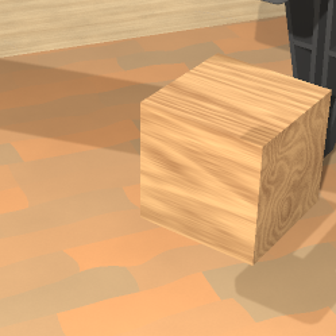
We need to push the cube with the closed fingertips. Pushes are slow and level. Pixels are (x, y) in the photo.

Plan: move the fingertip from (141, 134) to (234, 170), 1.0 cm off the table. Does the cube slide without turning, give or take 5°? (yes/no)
no
